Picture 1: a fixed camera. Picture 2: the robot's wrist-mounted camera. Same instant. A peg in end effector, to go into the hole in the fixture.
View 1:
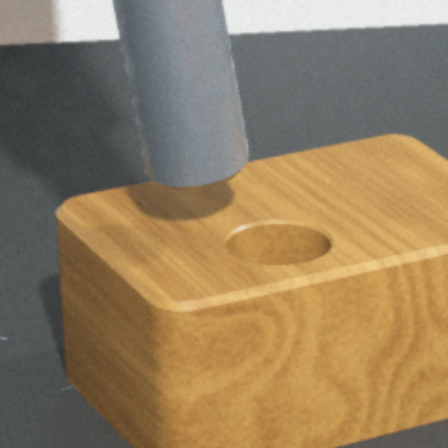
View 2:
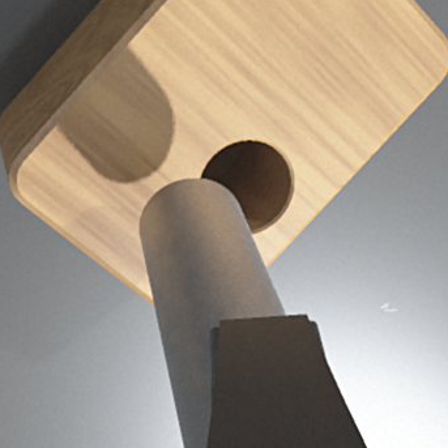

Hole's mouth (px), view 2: (246, 187)
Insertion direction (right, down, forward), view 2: [-0.25, -0.35, 0.90]
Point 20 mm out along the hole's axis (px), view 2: (276, 219)
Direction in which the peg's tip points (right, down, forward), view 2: [-0.15, -0.45, 0.88]

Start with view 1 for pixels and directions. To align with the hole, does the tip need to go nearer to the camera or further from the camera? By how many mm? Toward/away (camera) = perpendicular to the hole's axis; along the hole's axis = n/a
Nearer, 4 mm

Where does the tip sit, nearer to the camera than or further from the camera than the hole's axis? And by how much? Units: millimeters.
Further, 4 mm

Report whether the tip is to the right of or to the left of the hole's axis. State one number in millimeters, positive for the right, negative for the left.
-15

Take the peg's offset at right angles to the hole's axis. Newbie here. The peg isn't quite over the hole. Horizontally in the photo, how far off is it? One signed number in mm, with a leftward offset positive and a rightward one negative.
+15 mm
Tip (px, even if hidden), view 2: (189, 221)
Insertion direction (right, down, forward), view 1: [-0.02, 0.86, 0.50]
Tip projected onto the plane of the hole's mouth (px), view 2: (174, 199)
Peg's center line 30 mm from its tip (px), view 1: (173, 31)
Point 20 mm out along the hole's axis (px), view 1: (276, 148)
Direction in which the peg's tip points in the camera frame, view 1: [0.10, 0.82, 0.56]

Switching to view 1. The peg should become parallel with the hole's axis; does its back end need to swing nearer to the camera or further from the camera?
Further

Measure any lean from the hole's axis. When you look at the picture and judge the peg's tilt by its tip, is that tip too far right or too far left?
The tip is too far right.

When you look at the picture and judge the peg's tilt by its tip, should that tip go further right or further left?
The tip should go further left.
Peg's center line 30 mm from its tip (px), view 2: (213, 298)
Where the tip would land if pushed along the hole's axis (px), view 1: (201, 234)
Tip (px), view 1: (199, 171)
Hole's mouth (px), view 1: (278, 242)

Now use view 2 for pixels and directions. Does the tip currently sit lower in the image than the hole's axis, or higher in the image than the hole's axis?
Lower

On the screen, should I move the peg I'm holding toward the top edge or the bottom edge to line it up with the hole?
top
